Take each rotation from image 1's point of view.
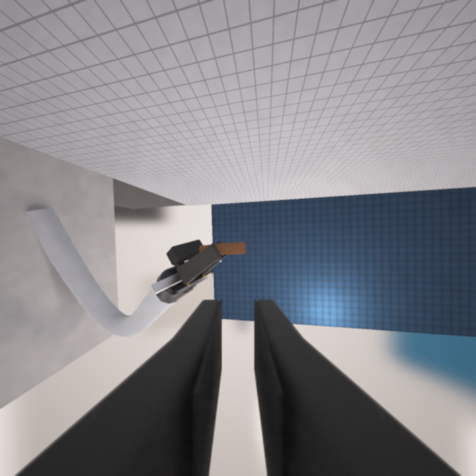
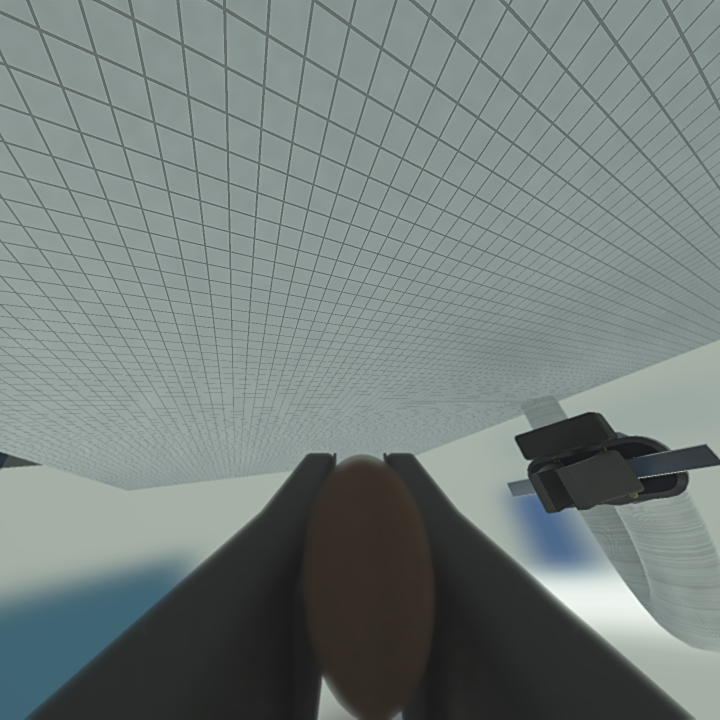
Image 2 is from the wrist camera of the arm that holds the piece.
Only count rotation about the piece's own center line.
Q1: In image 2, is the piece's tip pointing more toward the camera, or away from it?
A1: away
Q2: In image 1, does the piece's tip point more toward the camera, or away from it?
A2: toward
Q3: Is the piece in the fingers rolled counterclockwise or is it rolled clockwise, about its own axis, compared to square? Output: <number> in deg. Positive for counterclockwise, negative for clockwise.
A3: -5
